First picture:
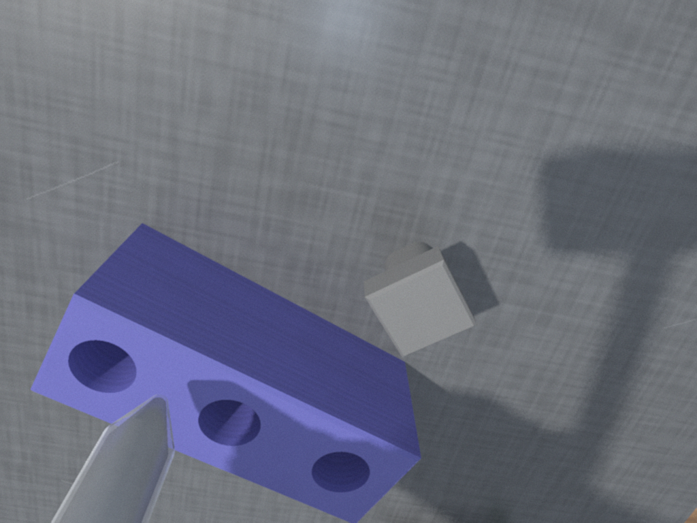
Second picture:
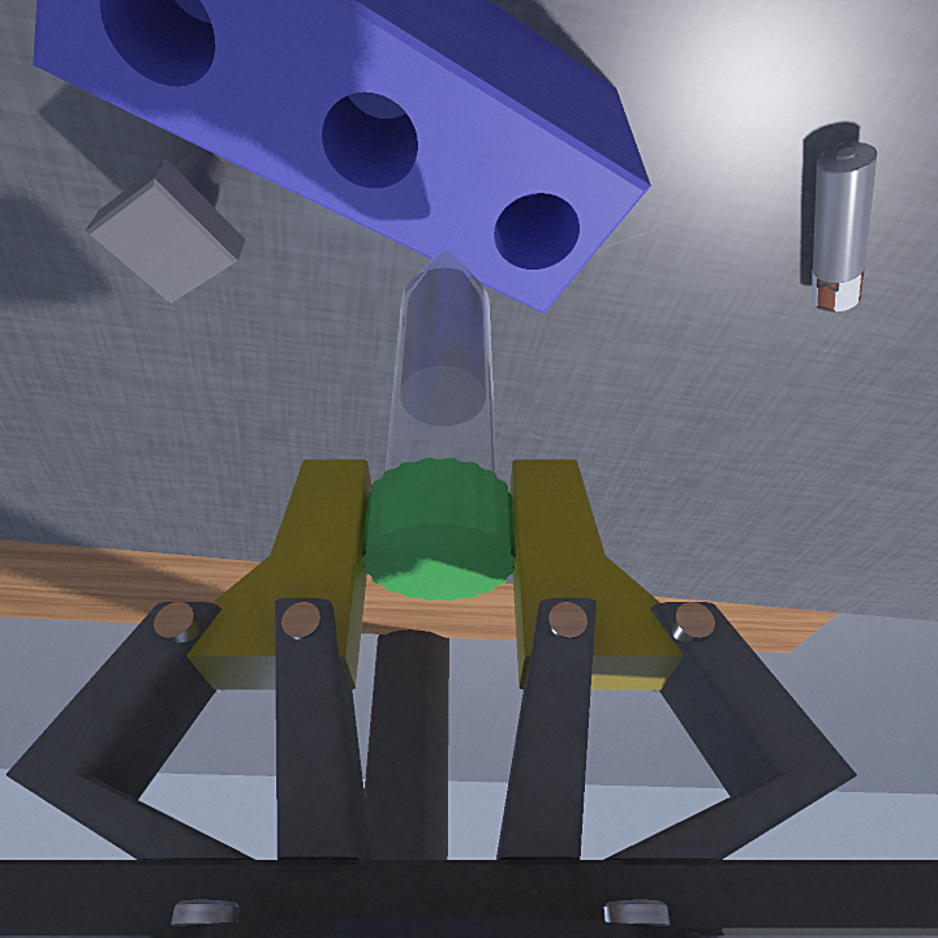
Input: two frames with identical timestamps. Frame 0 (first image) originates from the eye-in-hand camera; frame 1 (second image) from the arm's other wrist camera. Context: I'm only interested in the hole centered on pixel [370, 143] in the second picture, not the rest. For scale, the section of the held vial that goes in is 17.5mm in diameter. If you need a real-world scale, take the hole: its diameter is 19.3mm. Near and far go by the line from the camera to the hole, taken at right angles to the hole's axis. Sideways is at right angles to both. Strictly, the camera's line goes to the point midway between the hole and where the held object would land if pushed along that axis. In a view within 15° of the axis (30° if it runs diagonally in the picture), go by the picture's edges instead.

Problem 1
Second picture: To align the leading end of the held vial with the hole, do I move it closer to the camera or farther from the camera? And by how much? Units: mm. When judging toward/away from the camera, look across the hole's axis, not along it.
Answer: 16.7 mm closer
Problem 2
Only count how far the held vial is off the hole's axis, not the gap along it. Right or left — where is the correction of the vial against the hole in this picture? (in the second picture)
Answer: Left
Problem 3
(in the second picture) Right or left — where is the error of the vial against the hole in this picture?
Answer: Right
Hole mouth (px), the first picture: x=229, y=423
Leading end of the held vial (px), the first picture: x=160, y=400
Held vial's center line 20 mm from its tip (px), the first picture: x=131, y=460
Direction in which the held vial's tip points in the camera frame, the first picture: [-0.01, -0.45, 0.89]
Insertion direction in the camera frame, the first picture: [-0.01, -0.45, 0.89]
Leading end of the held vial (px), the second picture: x=446, y=259
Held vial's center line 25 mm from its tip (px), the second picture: x=444, y=336
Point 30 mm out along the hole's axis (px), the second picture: x=355, y=225
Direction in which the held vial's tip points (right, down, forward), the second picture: [0.00, -0.78, 0.63]
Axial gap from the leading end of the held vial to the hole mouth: 11.5 mm
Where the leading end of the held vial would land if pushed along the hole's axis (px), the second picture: x=447, y=229
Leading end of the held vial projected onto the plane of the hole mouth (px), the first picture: x=173, y=372
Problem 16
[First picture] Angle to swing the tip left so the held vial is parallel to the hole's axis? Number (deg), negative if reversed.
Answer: 0
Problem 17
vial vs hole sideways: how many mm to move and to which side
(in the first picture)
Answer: 20.7 mm, right
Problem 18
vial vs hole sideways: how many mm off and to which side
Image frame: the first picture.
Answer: 20.7 mm, left
